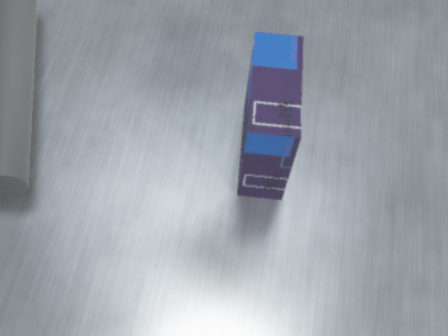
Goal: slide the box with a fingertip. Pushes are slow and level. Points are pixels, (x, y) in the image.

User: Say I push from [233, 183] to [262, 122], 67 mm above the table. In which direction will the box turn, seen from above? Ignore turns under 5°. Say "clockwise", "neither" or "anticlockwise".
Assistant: neither
